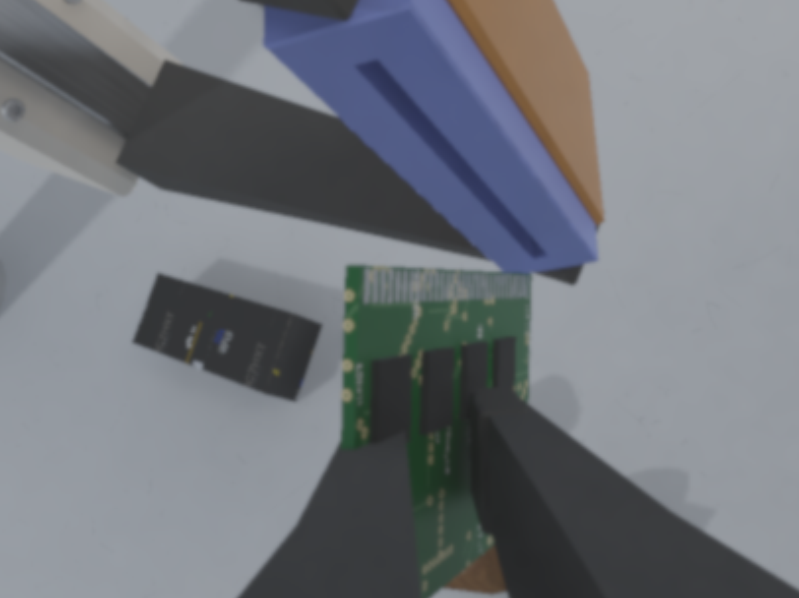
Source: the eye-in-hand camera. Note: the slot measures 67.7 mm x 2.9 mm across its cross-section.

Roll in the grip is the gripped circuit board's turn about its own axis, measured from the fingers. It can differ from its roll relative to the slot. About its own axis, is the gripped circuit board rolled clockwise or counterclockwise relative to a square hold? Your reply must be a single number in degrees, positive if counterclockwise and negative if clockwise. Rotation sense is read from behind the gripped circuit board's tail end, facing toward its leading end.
24

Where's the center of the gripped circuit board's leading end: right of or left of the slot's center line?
Left

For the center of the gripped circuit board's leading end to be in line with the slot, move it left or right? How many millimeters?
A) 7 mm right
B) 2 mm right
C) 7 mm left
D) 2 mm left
B

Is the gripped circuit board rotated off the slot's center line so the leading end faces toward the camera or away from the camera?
Toward

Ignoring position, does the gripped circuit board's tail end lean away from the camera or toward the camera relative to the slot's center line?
Away

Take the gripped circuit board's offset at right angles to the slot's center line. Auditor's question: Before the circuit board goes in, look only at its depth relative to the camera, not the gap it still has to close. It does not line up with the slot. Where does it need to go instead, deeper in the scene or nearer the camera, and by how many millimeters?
Nearer the camera, 1 mm

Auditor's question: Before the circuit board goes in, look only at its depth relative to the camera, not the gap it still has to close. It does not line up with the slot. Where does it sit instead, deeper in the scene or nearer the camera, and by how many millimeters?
Deeper in the scene, 1 mm

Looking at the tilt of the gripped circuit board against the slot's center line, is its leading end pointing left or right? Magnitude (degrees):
Right, 5°

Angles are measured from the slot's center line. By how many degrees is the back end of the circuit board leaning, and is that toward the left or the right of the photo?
5°, toward the left.
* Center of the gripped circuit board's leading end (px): [461, 269]
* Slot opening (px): [473, 182]
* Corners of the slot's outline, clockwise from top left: [353, 66], [377, 59], [549, 256], [532, 259]
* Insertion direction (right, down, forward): [-0.03, -0.94, 0.33]
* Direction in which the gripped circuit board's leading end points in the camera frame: [0.03, -1.00, 0.00]
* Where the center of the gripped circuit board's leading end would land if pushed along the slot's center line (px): [457, 187]
